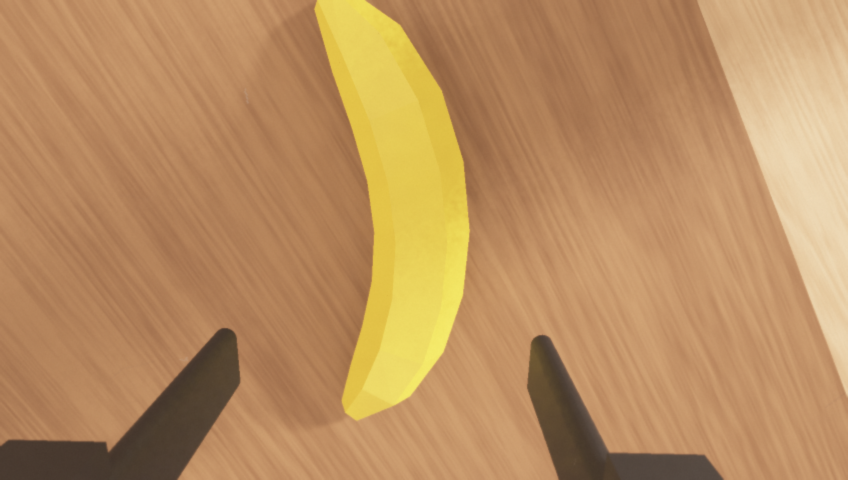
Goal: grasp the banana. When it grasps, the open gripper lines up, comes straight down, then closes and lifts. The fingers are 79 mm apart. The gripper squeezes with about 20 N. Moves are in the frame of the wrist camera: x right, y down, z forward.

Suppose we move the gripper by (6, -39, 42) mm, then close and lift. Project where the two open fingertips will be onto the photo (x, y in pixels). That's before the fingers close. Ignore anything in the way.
(298, 220) and (519, 225)

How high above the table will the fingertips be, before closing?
10 mm

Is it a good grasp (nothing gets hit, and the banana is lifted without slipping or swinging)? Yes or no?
Yes

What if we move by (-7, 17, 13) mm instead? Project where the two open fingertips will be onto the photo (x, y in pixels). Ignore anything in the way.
(233, 405) and (496, 411)

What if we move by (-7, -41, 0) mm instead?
(212, 209) and (501, 215)

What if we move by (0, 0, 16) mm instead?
(259, 345) and (517, 351)

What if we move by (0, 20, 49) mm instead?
(288, 382) and (500, 386)

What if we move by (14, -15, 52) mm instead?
(327, 285) and (536, 290)

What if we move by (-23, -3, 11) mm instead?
(175, 338) and (442, 343)
